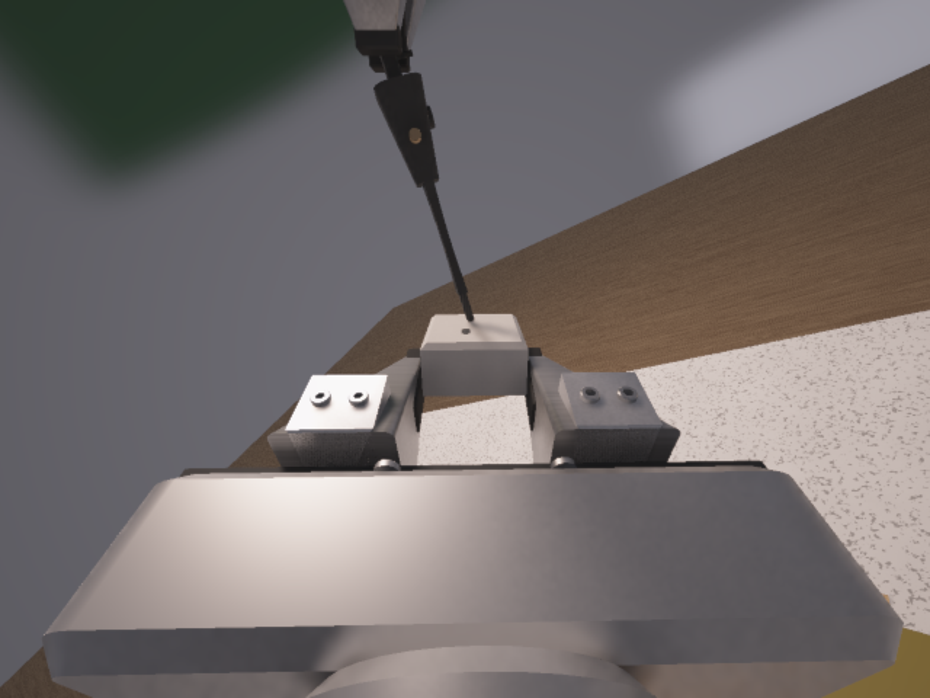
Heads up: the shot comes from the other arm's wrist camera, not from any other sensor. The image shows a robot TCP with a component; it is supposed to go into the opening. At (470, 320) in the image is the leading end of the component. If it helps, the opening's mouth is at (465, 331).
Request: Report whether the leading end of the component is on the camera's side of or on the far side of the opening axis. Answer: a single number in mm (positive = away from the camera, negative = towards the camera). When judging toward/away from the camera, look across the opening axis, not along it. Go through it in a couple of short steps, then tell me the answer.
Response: Leading end at (470, 320), opening at (465, 331)
Gap along the axis ≈ 1.0 mm
Pushed straight in, it lands at (470, 323)
Its miss has a component of 8.0 px away from the camera
Scale that way ≈ 0.95 px/mm
Offset = 8.0 / 0.95 = 8.4 mm
Final answer: 8.4

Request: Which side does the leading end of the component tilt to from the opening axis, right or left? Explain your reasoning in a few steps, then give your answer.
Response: Leading end at (470, 320)
50 mm back along its center line: (419, 155)
If it were straight, that would be at (468, 145)
The difference has a component of 50.0 px left
At about 3.58 px/mm, that's 50.0 / 3.58 = 14.0 mm
Its tail end leans asin(14.0 / 50) = 16° that way, so its leading end points right
Final answer: right

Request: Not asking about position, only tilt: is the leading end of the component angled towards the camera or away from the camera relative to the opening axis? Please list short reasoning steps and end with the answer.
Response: If it were straight, the component would be seen about 74° from end-on
It's seen about 78° from end-on
Its tail end leans 78 - 74 = 4° away from the camera, so its leading end points towards the camera
Final answer: towards

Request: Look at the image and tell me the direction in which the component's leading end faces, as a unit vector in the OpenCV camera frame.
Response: [0.29, 0.91, 0.30]

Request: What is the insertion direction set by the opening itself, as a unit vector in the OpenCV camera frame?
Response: [0.01, 0.93, 0.36]

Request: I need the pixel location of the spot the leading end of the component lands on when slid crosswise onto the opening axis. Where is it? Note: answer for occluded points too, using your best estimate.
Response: (465, 328)

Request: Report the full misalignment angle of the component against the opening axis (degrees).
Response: 17 degrees
